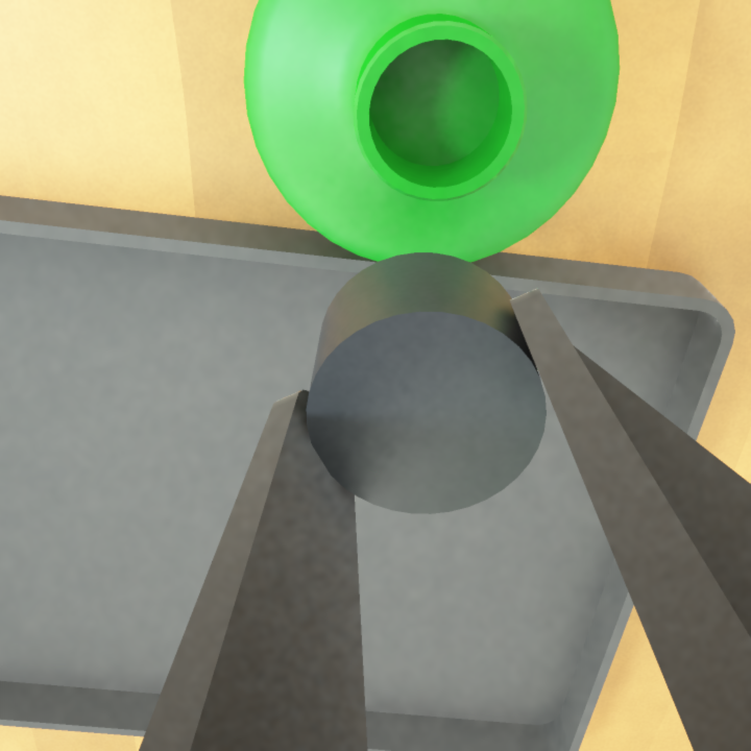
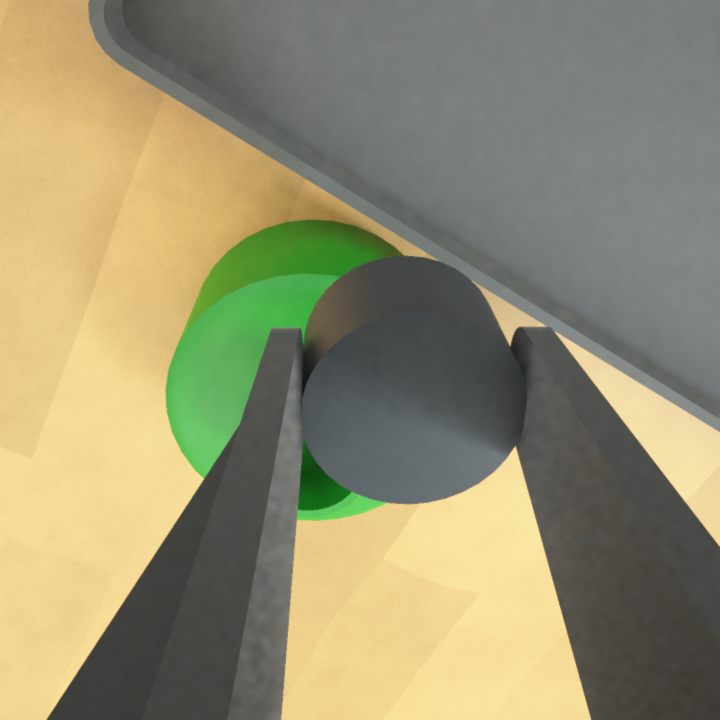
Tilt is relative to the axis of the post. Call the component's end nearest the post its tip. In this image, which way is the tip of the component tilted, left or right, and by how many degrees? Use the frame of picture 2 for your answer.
Left, 2 degrees
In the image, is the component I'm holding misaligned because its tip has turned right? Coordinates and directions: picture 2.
No
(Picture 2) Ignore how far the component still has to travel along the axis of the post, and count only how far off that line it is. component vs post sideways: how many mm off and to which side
14.9 mm, right
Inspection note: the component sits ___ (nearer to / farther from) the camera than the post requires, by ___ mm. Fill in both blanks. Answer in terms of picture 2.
Nearer to, 25.9 mm
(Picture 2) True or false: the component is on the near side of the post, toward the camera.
True
